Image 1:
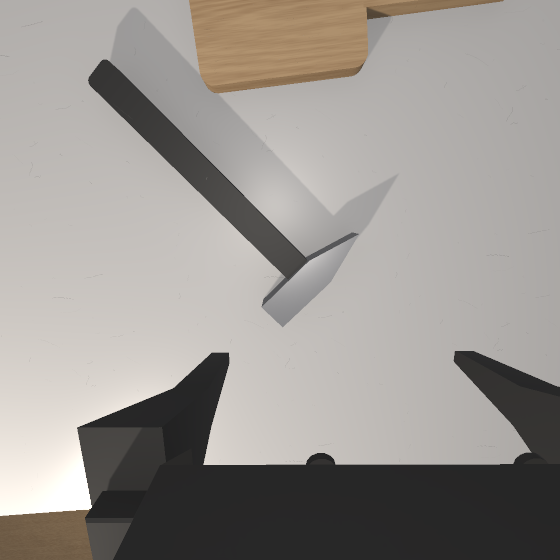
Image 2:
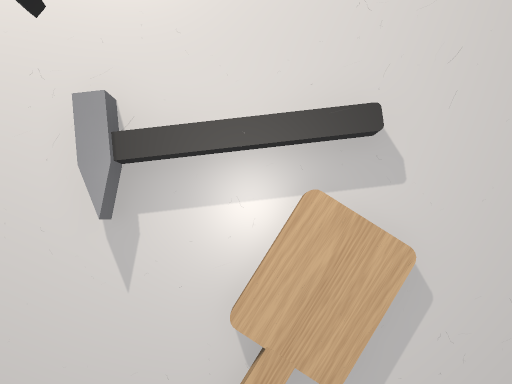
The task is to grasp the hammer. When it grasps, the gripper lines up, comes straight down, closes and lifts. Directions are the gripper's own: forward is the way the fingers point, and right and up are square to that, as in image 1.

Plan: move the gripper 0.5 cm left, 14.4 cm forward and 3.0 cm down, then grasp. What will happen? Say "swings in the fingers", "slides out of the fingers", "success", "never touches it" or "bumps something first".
slides out of the fingers

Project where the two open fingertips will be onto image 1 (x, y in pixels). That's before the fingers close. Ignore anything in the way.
(254, 312) and (353, 311)

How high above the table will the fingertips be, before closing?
0.4 cm

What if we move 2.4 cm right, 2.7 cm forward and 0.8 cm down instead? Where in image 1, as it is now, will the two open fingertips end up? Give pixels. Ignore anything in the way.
(288, 346) and (469, 345)

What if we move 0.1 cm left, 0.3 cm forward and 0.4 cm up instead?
(228, 345) and (449, 344)
